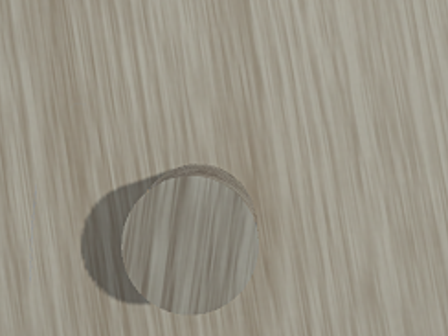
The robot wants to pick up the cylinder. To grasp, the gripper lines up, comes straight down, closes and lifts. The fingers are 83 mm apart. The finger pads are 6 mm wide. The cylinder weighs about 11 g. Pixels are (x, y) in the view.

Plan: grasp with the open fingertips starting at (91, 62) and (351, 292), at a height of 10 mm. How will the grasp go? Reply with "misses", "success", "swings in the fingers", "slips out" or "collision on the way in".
slips out
